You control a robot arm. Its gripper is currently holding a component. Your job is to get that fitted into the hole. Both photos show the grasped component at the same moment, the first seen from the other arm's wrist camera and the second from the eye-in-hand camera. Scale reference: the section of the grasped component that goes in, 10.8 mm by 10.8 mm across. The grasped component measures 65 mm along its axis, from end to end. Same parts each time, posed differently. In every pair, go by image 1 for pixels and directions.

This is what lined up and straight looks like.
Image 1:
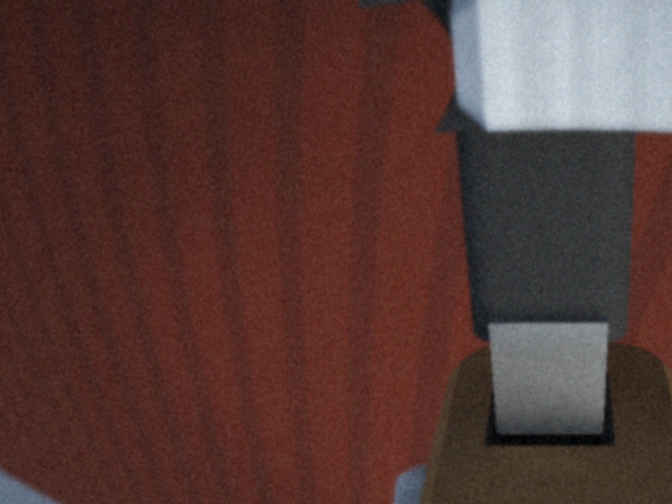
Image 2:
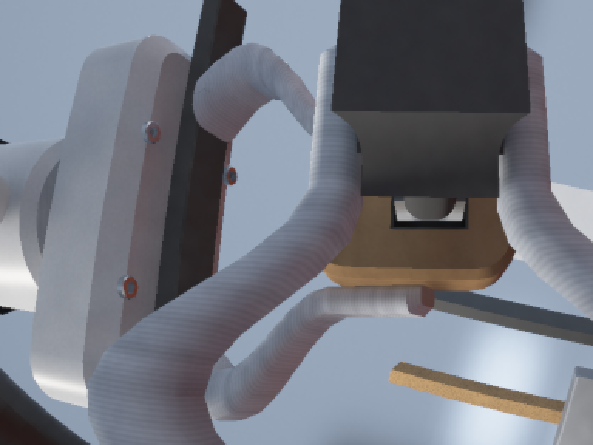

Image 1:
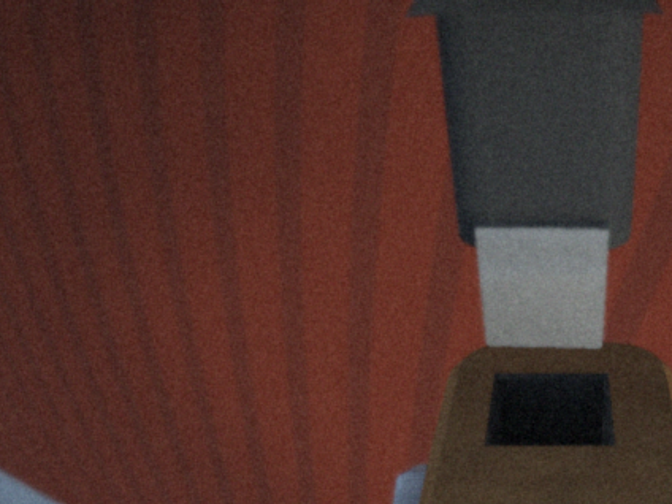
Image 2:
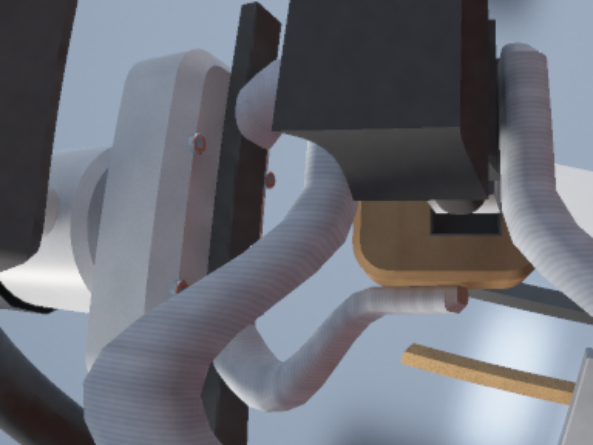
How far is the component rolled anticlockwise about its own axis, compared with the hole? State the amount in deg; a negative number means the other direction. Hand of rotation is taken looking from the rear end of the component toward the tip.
-1
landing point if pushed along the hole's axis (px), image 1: [548, 406]
